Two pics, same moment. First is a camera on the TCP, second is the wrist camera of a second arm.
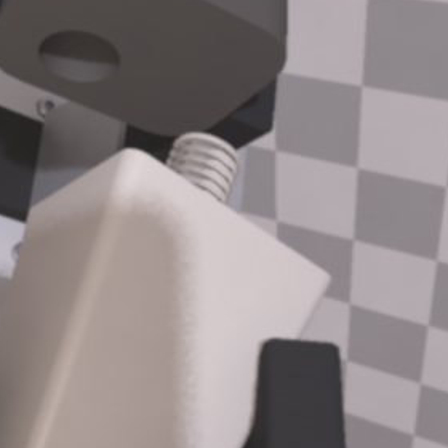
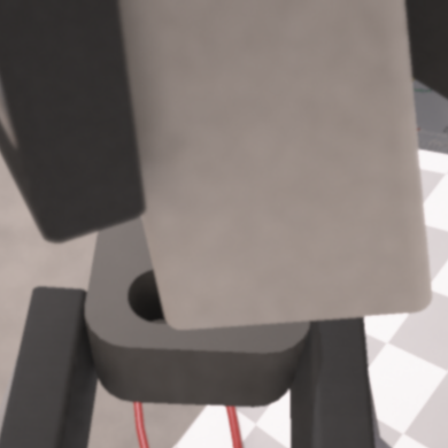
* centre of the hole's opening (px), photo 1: (79, 57)
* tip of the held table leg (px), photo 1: (208, 152)
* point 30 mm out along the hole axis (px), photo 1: (55, 263)
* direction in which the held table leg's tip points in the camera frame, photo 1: [0.33, -0.87, 0.35]
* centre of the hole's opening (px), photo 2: (161, 295)
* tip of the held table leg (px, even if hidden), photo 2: (298, 267)
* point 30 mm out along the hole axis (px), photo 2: (158, 149)
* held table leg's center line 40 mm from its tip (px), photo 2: (265, 64)
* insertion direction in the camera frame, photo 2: [-0.05, 0.59, 0.80]
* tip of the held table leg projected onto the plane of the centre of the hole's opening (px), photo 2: (291, 295)
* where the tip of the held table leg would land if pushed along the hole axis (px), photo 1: (211, 108)
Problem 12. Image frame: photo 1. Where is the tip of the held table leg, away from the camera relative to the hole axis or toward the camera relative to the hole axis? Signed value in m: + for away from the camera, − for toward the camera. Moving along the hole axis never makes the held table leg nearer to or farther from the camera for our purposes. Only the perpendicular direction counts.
+0.0089
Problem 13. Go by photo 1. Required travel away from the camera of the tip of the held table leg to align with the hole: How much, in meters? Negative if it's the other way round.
-0.0089
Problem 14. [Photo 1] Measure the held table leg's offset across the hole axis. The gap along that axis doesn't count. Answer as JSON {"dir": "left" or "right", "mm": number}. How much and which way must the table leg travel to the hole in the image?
{"dir": "left", "mm": 18.5}
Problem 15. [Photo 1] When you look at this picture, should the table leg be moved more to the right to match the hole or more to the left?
left
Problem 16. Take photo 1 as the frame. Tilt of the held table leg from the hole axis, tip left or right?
right
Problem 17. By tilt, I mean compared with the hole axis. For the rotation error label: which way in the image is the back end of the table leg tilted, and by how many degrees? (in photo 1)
Left, 16°
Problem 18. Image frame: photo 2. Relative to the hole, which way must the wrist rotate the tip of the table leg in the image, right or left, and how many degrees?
Left, 13 degrees
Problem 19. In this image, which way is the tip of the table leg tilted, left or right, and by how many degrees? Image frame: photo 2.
Right, 13 degrees
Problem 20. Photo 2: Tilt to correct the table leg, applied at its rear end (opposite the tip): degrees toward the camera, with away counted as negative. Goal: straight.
-10°
